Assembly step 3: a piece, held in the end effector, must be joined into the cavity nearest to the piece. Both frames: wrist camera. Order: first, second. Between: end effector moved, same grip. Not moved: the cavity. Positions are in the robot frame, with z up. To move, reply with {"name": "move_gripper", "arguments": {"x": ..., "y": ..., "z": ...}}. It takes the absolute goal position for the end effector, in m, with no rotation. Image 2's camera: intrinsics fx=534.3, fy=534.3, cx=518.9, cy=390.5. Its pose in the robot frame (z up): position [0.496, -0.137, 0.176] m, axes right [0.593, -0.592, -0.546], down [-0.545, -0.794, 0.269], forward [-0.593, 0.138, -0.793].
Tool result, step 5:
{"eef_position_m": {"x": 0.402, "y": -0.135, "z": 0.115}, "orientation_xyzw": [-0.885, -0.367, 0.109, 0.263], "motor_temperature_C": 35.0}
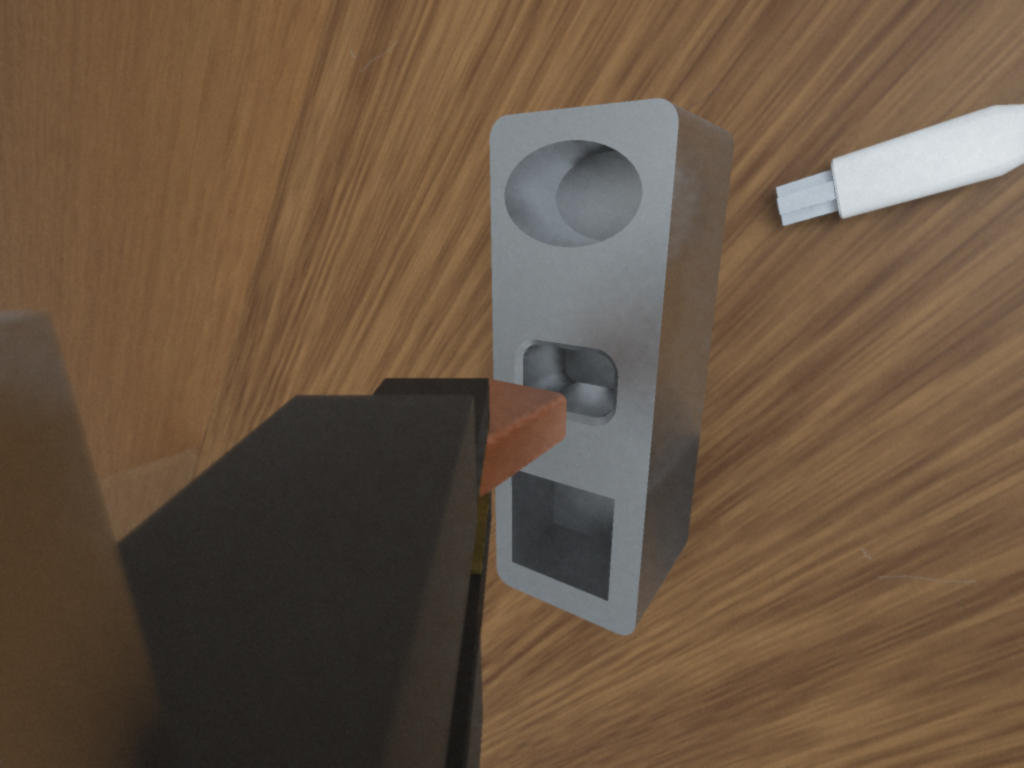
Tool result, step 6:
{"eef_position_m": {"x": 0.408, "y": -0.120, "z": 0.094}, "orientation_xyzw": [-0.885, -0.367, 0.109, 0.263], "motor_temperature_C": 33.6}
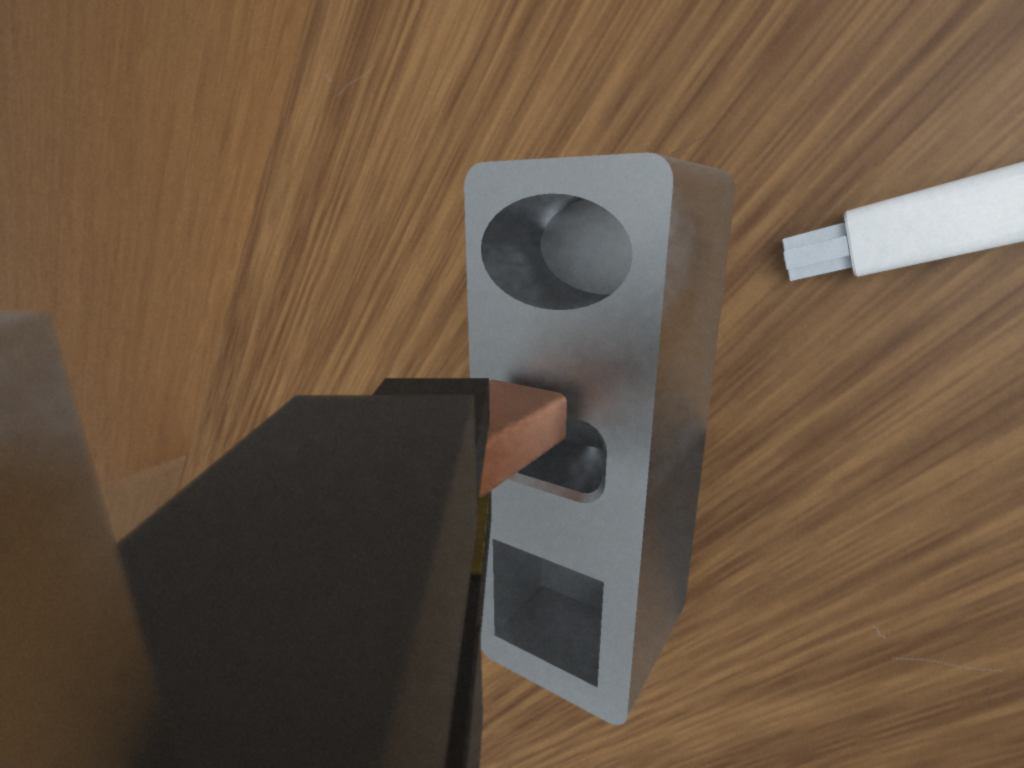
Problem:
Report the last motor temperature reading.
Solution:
33.6 C
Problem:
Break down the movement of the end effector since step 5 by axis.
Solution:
{"x": 0.006, "y": 0.015, "z": -0.021}
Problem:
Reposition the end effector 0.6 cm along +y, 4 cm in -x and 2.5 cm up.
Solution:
{"name": "move_gripper", "arguments": {"x": 0.368, "y": -0.114, "z": 0.119}}
